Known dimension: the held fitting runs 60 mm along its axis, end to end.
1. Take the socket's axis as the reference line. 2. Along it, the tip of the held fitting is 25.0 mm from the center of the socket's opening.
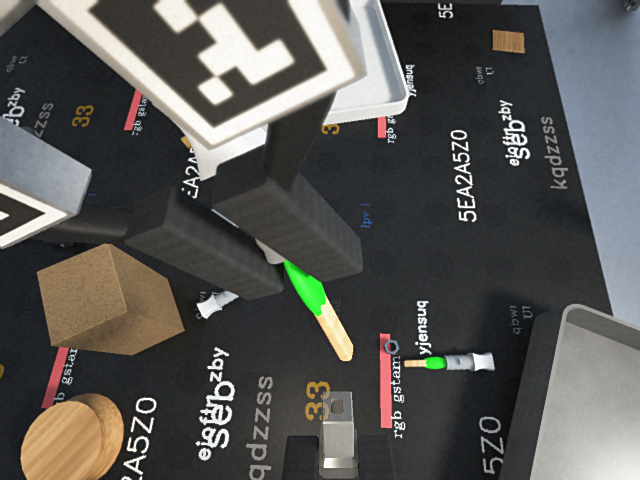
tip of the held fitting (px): (348, 354)
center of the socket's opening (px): (337, 405)
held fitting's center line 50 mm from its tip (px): (230, 145)
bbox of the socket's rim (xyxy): [331, 398, 343, 414]
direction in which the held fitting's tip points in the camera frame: [0.42, 0.82, 0.39]
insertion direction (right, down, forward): [0.04, 0.88, 0.47]
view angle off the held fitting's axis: 49.4°
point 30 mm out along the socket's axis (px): (334, 318)
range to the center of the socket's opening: 10.6 cm
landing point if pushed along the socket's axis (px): (348, 427)
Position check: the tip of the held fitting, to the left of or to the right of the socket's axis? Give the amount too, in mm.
right, 3 mm
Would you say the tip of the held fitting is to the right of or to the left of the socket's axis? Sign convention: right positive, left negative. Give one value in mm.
+3
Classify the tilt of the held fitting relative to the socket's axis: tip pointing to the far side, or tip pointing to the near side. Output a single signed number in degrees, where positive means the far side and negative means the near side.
-1.3
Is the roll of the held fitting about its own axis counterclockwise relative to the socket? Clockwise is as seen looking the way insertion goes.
no
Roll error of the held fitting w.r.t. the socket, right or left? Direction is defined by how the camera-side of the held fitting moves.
left
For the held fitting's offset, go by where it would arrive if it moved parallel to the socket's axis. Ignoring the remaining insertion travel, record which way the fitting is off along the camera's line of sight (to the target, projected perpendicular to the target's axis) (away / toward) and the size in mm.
Toward, 6 mm
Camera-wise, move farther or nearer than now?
Farther
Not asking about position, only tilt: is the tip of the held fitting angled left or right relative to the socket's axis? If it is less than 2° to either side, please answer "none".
right
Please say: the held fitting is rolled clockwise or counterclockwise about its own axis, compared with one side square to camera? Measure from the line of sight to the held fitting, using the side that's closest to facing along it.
clockwise
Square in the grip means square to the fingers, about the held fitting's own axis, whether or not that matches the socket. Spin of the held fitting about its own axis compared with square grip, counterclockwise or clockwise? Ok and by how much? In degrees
0.0°
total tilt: 22.6°
